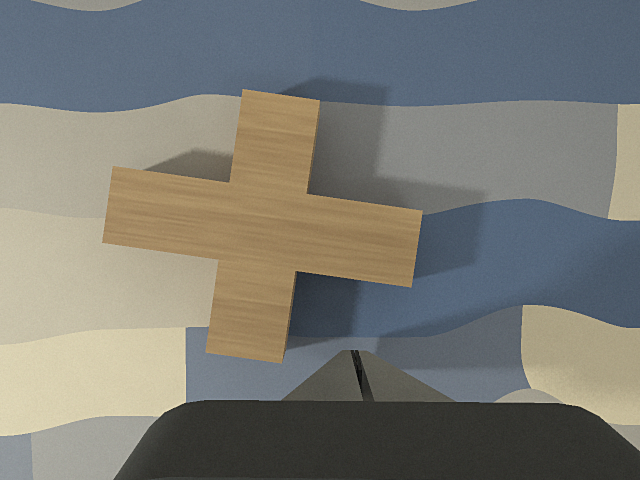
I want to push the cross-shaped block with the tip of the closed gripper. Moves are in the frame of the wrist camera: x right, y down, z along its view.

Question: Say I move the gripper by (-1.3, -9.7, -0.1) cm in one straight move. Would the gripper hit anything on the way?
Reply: Yes

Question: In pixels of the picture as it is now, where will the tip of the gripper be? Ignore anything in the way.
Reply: (321, 127)

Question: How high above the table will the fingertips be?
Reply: 0.8 cm
